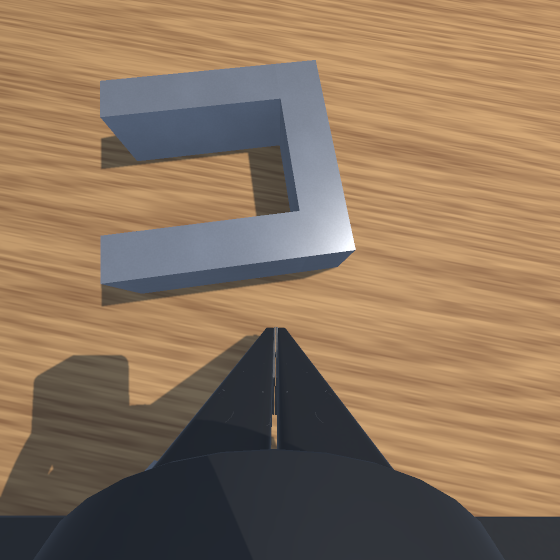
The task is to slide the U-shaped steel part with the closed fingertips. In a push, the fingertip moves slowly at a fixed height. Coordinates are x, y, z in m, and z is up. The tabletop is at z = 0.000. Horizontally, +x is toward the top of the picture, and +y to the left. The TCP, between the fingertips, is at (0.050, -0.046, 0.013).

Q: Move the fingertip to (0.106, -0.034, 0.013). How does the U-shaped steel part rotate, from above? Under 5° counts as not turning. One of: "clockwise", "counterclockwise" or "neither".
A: neither

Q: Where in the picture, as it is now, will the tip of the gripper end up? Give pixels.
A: (253, 232)

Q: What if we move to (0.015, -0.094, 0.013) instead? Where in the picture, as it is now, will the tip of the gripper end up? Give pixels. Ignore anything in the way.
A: (381, 422)

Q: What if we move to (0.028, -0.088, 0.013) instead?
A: (366, 392)

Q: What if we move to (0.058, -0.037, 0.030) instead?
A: (255, 325)
